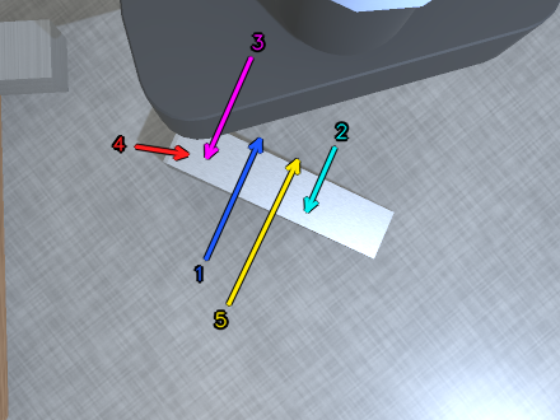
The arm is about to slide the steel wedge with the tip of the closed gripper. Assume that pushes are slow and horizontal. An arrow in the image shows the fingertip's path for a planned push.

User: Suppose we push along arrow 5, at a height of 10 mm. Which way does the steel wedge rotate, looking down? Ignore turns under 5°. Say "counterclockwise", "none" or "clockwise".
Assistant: counterclockwise
